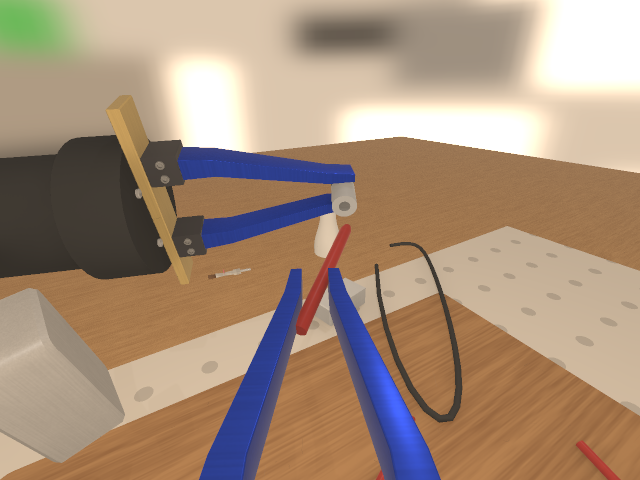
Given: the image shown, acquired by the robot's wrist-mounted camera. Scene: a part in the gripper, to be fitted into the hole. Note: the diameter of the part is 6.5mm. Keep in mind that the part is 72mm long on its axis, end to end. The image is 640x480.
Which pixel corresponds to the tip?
[347, 226]
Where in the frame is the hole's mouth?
[344, 206]
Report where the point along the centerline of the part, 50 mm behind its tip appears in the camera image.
[317, 290]
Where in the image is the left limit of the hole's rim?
[338, 207]
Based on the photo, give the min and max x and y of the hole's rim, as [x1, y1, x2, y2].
[338, 201, 350, 211]
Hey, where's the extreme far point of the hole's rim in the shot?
[345, 211]
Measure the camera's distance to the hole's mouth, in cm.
18.8 cm
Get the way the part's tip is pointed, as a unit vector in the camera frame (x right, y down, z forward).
[0.33, -0.62, 0.71]
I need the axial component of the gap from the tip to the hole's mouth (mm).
10.5 mm
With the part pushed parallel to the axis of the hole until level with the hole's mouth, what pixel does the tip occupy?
[346, 216]
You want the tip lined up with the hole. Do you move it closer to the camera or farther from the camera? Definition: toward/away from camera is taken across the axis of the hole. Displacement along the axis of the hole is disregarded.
closer
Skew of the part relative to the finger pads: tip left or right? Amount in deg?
right, 21°
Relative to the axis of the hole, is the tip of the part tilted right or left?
right
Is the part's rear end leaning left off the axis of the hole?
yes
